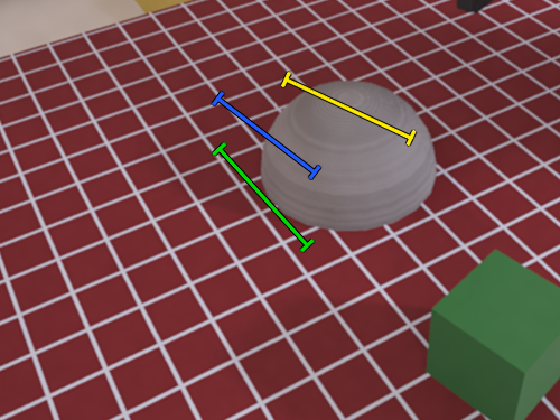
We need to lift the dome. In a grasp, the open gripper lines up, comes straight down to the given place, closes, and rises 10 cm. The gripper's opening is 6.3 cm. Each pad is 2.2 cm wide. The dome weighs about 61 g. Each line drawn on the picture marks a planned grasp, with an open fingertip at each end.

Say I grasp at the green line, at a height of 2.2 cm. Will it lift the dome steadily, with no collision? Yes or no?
No
